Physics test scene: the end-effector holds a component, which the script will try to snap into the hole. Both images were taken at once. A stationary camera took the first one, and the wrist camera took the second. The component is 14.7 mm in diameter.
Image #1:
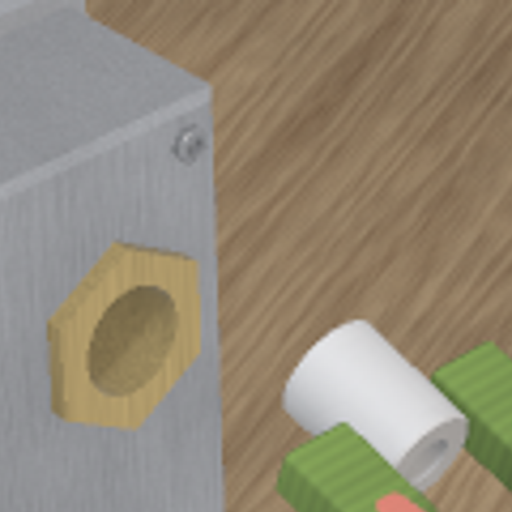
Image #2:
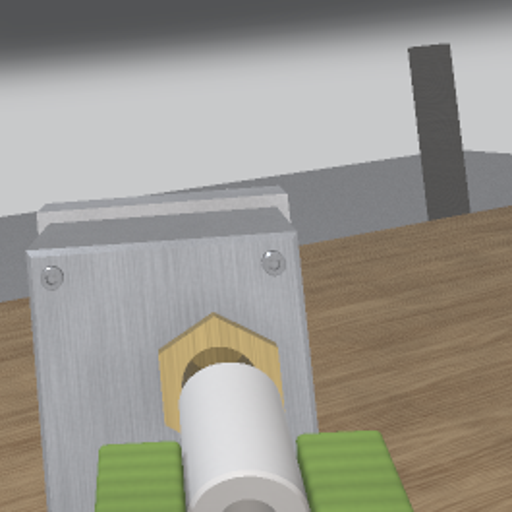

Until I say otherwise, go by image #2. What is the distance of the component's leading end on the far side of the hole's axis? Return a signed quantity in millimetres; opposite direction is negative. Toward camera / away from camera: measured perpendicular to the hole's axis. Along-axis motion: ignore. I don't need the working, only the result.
-13
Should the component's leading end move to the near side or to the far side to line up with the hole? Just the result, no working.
far side
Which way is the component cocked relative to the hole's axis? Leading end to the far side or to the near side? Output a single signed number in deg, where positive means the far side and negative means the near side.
-19
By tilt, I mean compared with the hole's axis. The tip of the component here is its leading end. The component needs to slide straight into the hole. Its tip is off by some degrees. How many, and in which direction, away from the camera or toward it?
19 degrees, toward the camera.
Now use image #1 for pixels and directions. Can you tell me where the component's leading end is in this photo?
(327, 367)
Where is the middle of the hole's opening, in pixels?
(132, 341)
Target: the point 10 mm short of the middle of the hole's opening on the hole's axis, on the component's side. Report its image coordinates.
(186, 373)
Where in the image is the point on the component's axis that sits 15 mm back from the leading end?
(410, 447)
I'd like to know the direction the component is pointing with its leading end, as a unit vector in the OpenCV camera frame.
[-0.70, -0.69, 0.18]
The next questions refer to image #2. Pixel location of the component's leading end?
(229, 405)
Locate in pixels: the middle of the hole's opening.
(221, 386)
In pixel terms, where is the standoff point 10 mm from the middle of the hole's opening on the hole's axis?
(225, 411)
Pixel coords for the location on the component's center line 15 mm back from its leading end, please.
(245, 500)
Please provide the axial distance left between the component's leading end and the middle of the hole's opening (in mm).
36 mm
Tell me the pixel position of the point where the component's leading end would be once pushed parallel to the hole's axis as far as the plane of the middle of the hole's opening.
(214, 317)
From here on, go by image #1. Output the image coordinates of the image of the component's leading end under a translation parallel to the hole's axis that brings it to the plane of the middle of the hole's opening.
(128, 251)
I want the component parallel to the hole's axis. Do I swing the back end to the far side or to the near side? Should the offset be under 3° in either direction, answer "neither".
near side
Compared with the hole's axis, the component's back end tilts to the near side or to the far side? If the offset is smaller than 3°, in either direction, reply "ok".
far side
